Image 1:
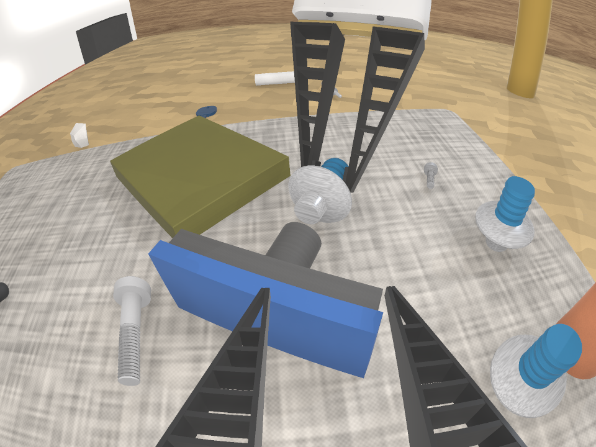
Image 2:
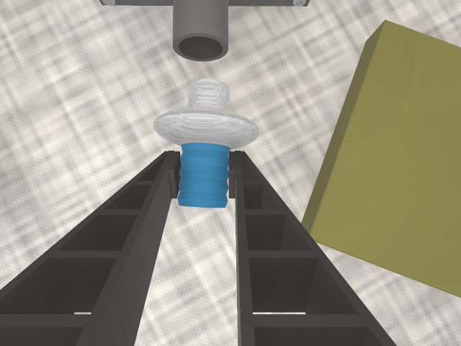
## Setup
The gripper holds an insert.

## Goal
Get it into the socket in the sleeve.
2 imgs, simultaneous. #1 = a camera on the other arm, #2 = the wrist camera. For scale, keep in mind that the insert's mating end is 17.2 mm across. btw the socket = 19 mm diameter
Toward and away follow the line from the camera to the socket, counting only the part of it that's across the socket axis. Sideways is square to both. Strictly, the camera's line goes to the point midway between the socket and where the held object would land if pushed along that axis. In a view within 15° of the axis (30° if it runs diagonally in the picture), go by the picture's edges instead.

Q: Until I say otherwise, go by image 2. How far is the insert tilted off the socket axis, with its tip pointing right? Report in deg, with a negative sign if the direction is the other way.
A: +3
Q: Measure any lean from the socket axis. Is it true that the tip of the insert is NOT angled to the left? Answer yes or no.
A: yes
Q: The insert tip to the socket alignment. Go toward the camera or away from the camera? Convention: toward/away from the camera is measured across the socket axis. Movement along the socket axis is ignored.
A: away
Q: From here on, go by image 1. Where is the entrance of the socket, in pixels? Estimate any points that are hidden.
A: [301, 238]
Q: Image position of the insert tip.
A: [306, 213]
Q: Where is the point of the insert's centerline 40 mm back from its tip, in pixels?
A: [332, 177]
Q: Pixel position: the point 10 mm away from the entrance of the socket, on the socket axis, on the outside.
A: [308, 226]
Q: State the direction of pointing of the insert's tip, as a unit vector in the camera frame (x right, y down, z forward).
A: [-0.44, 0.62, -0.65]
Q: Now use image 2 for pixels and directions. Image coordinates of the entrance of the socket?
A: [200, 48]
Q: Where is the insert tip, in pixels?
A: [209, 86]
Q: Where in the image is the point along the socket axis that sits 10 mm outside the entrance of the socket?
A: [200, 71]
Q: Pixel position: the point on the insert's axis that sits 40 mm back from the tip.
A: [203, 182]
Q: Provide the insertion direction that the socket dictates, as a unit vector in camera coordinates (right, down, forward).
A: [0.00, -1.00, 0.08]
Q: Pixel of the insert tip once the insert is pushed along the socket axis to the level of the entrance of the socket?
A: [209, 46]
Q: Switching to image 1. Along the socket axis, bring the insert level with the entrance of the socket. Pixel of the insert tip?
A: [294, 233]
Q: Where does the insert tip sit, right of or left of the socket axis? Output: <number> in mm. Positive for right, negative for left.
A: -4.5
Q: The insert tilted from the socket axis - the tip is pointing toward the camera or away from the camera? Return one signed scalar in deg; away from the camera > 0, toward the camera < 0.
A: +1
